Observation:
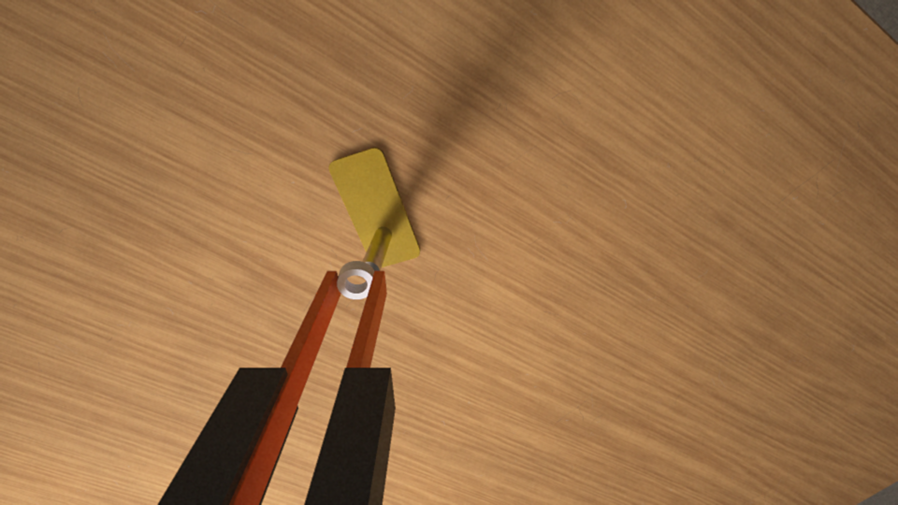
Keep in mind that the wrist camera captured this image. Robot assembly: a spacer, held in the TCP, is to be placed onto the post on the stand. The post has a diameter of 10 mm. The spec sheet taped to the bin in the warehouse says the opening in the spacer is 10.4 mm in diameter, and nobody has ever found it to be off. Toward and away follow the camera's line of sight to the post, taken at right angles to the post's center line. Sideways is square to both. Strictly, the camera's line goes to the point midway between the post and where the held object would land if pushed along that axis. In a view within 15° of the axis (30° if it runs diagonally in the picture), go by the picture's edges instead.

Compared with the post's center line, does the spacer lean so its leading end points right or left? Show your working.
Leading end at (357, 275)
10 mm back along its center line: (355, 287)
If it were straight, that would be at (352, 286)
The difference has a component of 3.6 px right
At about 2.25 px/mm, that's 3.6 / 2.25 = 1.6 mm
Its tail end leans asin(1.6 / 10) = 9° that way, so its leading end points left
So: Left
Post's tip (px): (369, 270)
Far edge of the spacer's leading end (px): (351, 289)
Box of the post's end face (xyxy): [359, 261, 379, 279]
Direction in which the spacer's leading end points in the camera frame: [-0.13, -0.52, 0.85]
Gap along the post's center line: 3.7 mm
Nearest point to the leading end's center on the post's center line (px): (367, 274)
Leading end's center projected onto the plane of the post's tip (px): (358, 271)
